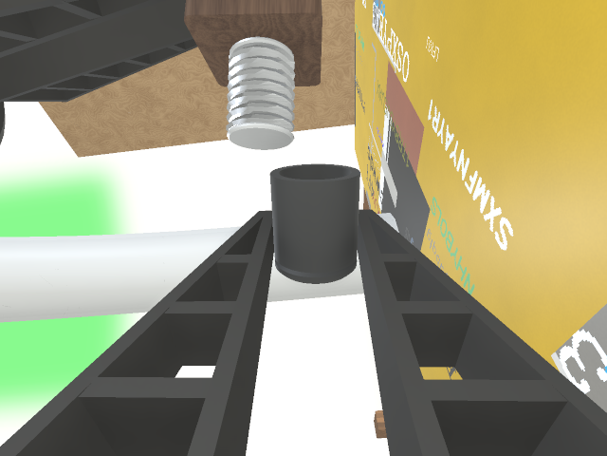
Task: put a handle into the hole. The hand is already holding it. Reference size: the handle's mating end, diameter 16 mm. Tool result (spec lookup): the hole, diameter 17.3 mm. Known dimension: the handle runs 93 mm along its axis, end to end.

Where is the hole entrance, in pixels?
(314, 171)
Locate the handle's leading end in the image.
(260, 139)
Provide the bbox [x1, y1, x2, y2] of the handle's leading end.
[229, 128, 291, 149]
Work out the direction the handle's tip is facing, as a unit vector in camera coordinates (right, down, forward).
[-0.01, 1.00, -0.09]
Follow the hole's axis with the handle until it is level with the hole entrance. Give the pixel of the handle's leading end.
(262, 172)
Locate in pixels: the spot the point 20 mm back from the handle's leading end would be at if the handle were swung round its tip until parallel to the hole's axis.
(254, 43)
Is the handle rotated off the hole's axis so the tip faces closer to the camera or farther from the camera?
Closer
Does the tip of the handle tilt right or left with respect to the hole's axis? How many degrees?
3° left
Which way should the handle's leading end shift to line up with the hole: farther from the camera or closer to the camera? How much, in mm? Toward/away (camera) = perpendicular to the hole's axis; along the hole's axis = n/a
1 mm closer
